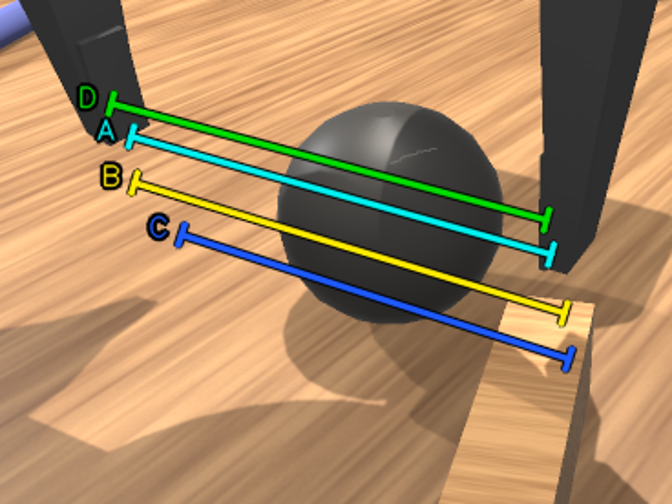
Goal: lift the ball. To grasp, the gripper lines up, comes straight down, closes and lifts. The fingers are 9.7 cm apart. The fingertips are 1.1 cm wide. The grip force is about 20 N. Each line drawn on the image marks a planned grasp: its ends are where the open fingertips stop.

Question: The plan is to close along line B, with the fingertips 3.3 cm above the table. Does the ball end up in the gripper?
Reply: No
